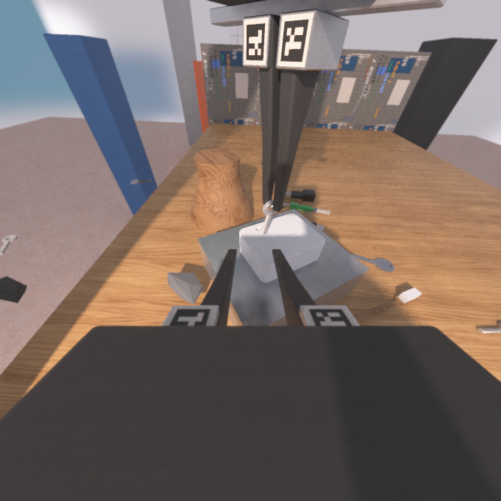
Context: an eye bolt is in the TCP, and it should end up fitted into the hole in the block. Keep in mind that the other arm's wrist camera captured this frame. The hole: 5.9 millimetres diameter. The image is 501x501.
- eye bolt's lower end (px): x=263, y=232
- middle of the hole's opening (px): x=258, y=228
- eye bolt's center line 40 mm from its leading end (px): x=273, y=201
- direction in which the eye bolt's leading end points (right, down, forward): [-0.14, 0.58, 0.80]
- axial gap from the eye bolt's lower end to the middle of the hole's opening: 3.5 mm
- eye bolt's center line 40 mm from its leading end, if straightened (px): x=267, y=196
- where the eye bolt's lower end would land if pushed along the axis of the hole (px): x=263, y=235
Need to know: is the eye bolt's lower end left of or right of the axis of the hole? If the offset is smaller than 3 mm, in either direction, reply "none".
right
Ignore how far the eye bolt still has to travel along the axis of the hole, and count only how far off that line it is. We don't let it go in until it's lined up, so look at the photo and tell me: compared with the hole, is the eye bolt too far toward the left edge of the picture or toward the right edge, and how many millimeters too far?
Toward the right edge, 6.1 mm
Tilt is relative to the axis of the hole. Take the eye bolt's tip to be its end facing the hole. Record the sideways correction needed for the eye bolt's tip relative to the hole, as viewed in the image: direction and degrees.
Right, 7.1°
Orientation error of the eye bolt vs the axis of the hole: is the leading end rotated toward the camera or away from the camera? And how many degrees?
away, 8.1°
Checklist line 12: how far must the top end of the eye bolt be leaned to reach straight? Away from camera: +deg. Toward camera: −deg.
8.1°
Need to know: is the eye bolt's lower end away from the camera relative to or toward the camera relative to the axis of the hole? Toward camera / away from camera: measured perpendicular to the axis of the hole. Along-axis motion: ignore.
toward
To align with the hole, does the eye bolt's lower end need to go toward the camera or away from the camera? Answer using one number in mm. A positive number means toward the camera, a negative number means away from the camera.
-10.1
